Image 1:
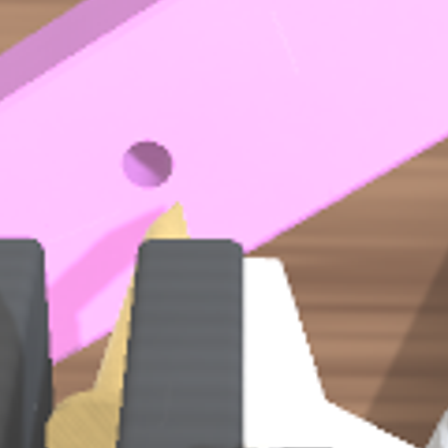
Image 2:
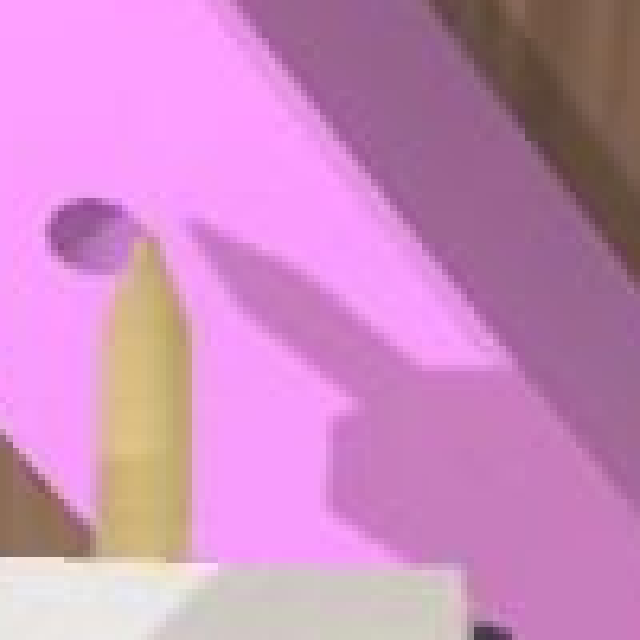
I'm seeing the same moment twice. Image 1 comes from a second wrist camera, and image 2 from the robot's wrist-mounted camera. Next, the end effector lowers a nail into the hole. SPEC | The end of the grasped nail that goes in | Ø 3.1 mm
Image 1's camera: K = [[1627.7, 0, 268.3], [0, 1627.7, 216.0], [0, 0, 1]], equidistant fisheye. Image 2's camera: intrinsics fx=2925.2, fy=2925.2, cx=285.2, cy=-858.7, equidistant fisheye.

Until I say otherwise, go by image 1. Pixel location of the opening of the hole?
(147, 164)

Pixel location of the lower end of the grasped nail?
(178, 204)

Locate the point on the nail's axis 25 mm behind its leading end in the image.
(111, 419)

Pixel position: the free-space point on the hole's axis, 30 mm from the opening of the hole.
(118, 375)

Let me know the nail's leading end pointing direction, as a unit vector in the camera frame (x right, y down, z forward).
[0.11, -0.51, 0.85]

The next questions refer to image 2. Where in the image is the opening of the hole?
(96, 237)

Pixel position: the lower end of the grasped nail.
(147, 231)

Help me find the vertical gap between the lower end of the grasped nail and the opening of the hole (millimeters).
2.1 mm

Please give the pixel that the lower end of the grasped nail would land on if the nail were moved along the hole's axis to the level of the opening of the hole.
(155, 195)

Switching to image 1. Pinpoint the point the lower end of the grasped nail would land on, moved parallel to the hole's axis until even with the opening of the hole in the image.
(179, 192)

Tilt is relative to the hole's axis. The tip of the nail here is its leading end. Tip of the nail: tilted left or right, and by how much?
Right by 6°

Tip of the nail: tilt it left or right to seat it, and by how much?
Left by 6°

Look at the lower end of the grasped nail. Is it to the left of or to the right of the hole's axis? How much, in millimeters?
right, 2.5 mm

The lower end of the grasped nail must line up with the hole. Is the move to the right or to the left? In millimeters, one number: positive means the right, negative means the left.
-2.5

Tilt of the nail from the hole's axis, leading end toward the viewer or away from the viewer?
toward

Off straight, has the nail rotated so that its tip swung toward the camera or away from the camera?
Toward the camera

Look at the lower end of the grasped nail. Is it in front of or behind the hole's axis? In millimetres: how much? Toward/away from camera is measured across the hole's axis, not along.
behind, 1.9 mm
